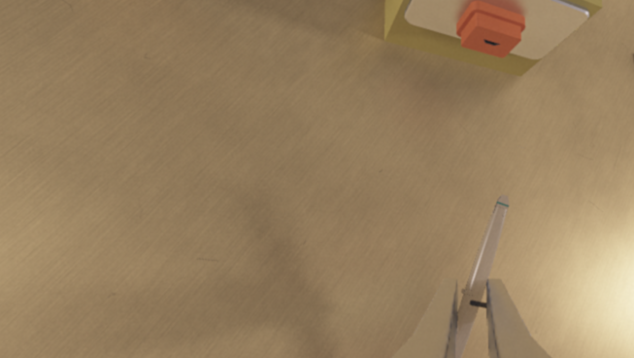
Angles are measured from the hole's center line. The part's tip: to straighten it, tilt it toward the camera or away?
Away, by 9°.
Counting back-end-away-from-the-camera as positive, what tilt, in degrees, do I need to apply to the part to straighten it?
-9 degrees
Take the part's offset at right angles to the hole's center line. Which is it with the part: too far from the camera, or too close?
Too close to the camera, 3.8 mm.
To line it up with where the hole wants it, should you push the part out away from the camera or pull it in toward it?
Push out
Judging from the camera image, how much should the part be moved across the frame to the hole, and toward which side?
3.8 mm toward the left
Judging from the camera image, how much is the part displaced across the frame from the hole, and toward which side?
3.8 mm toward the right
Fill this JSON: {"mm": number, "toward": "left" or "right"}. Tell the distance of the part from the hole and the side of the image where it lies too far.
{"mm": 3.8, "toward": "right"}
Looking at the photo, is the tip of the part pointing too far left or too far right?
It's pointing too far right.
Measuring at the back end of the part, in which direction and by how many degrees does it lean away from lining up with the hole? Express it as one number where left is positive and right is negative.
+19°
